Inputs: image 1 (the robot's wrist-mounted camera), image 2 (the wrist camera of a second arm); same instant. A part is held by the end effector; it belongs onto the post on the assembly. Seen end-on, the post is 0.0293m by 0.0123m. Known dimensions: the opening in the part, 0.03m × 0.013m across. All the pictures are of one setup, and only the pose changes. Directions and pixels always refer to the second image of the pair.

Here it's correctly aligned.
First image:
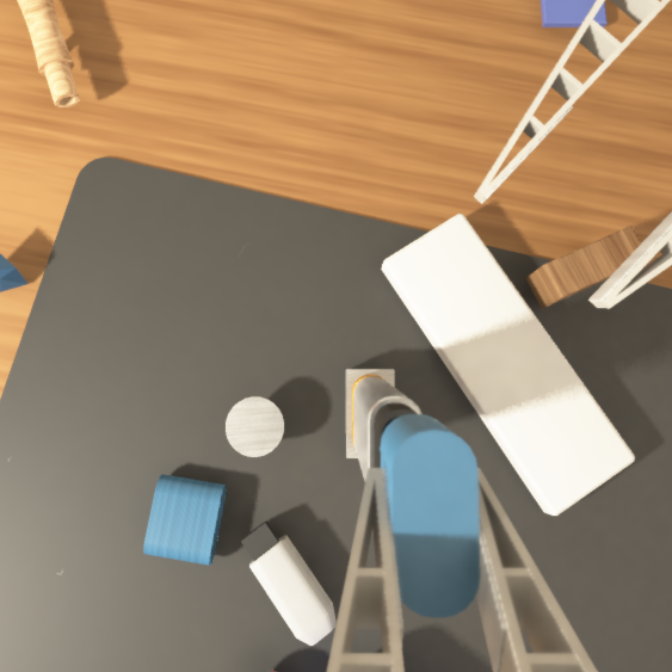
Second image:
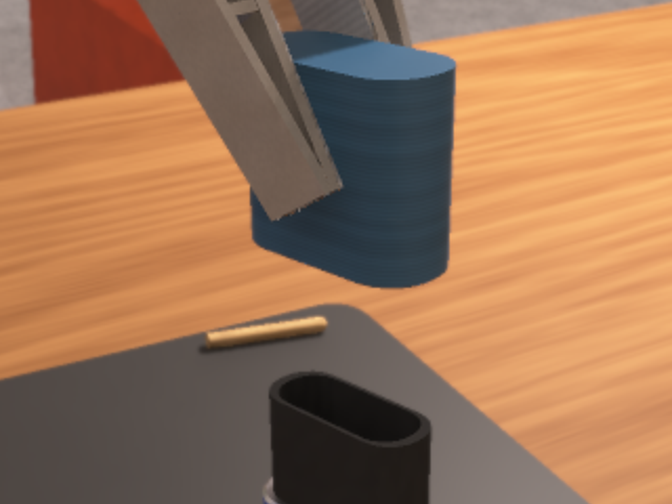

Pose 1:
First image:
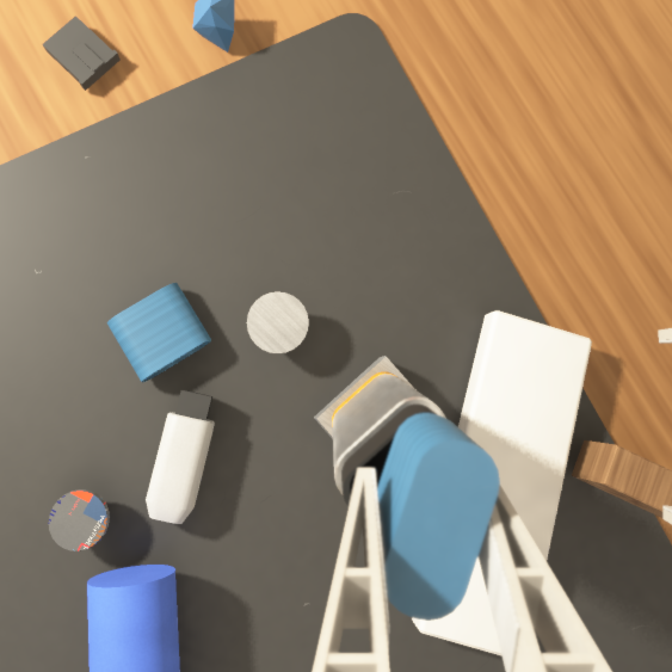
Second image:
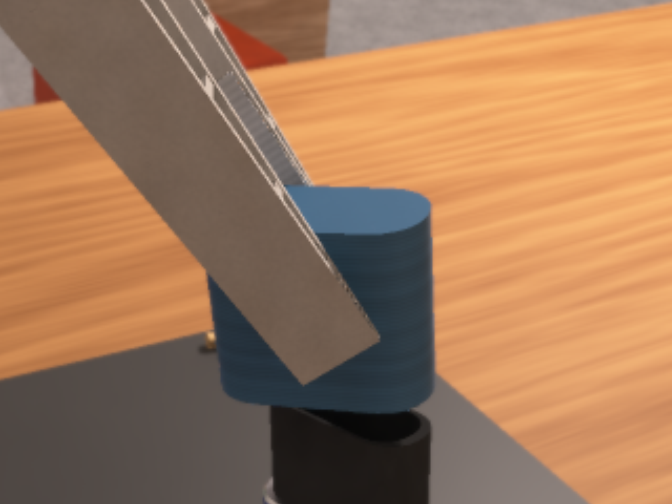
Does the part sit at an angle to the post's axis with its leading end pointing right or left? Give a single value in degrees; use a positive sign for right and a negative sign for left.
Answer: 3

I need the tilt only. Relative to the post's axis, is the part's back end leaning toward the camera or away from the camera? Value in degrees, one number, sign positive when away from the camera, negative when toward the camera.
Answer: -3

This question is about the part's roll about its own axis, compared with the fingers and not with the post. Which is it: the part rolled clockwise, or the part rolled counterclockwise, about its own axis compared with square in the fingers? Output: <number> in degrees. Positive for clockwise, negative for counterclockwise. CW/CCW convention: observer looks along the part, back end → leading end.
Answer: 19
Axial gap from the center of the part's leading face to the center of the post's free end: 5.9 mm
